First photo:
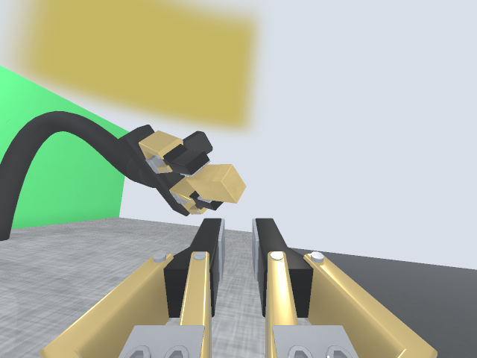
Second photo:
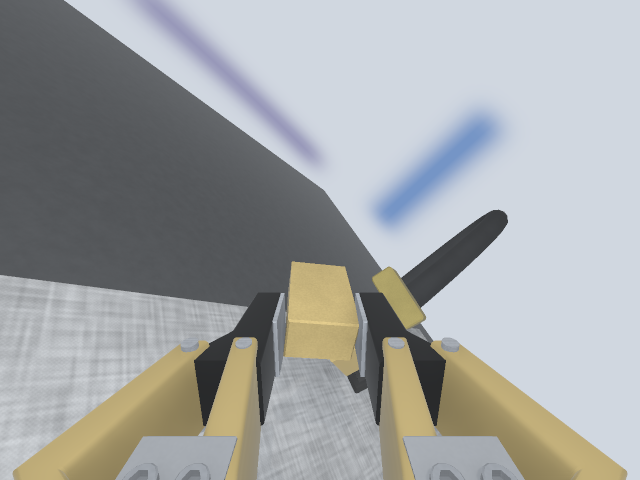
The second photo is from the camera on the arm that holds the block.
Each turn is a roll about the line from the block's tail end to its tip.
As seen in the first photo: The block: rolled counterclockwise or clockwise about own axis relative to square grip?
Counterclockwise
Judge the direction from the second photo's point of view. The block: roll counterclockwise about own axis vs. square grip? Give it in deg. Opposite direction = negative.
-8.4
